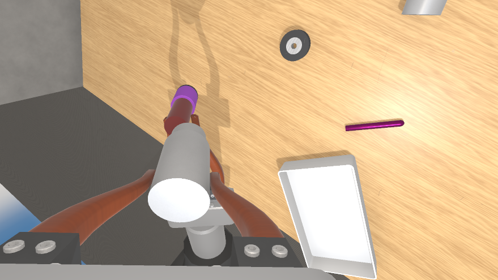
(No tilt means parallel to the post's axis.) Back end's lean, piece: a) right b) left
a
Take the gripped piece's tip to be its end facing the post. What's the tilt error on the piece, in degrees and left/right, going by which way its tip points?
2° left
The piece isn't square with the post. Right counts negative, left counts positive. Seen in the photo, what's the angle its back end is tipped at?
-2°
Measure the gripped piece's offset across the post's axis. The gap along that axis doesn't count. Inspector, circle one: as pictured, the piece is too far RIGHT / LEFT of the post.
Right
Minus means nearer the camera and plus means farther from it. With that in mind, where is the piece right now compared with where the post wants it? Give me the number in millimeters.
+6 mm
